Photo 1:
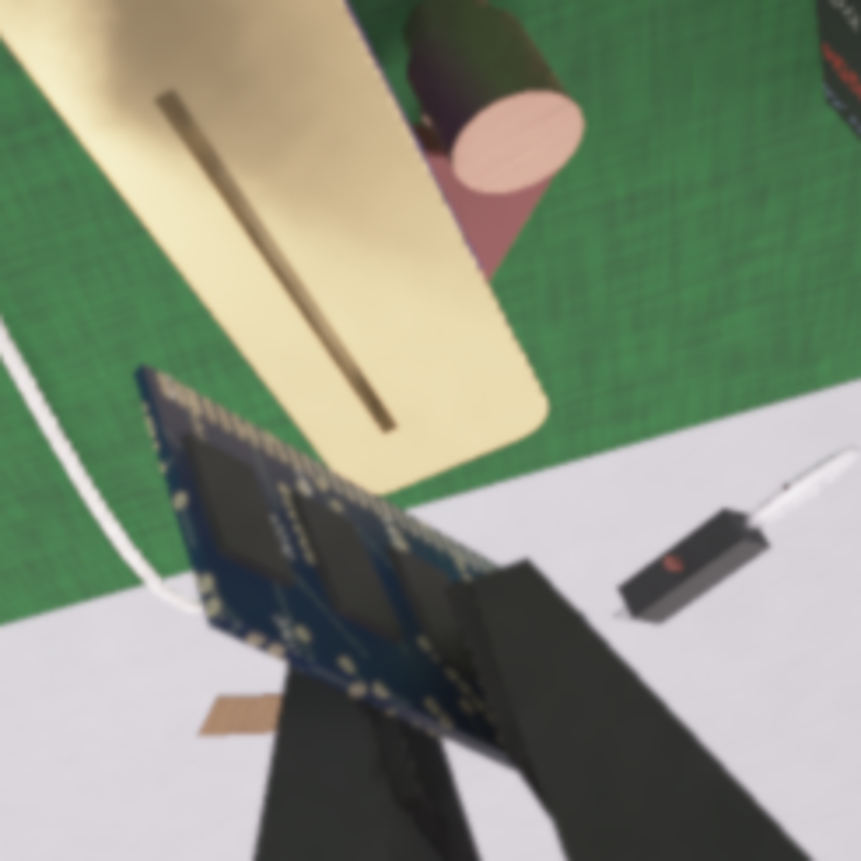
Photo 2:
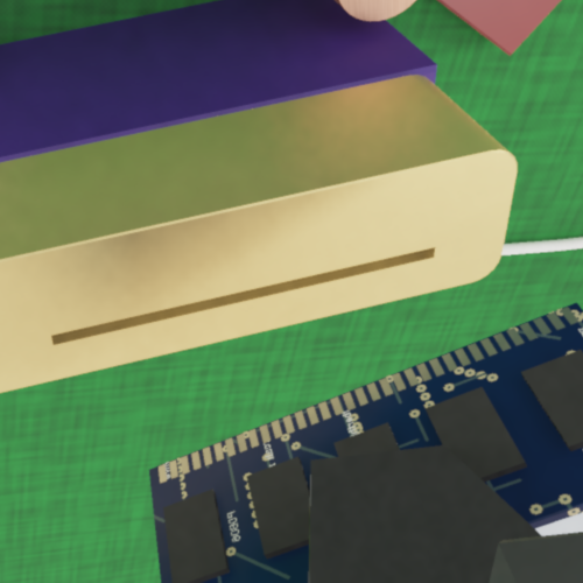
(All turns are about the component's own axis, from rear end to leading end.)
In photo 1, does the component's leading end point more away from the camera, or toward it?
Away
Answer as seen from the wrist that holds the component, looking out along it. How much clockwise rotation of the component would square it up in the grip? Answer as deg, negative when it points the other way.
+21
